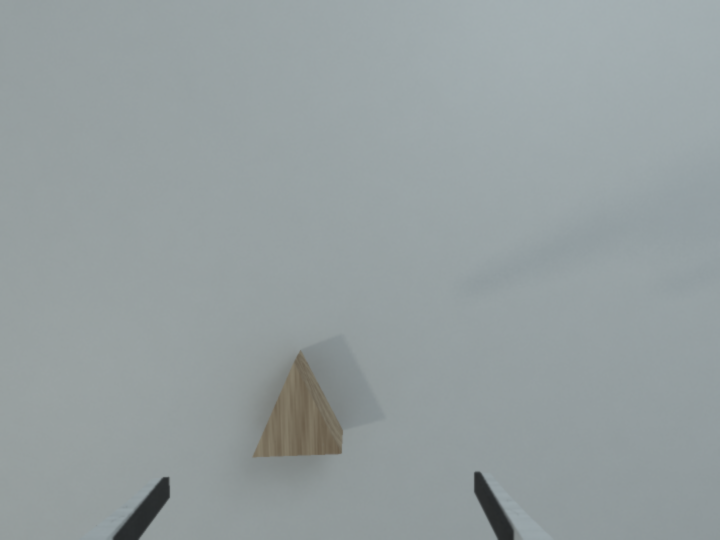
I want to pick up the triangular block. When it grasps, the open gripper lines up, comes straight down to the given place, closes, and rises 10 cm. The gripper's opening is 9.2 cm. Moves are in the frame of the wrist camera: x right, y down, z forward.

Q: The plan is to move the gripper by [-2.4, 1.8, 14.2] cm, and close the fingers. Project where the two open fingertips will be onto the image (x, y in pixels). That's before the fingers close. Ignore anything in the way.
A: [224, 410] and [378, 407]

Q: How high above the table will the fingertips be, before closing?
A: 0.8 cm

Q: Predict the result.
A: It's held firmly, and lifts cleanly.

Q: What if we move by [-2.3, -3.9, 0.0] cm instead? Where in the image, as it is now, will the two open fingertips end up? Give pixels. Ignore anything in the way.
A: [94, 357] and [398, 353]

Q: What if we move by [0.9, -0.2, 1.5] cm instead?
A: [215, 459] and [490, 454]

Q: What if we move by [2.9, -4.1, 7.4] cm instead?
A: [298, 324] and [499, 321]

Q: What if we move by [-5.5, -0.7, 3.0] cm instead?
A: [51, 430] and [304, 426]

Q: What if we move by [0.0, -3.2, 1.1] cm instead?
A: [184, 373] and [465, 369]

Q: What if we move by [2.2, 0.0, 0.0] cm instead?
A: [241, 486] and [544, 481]
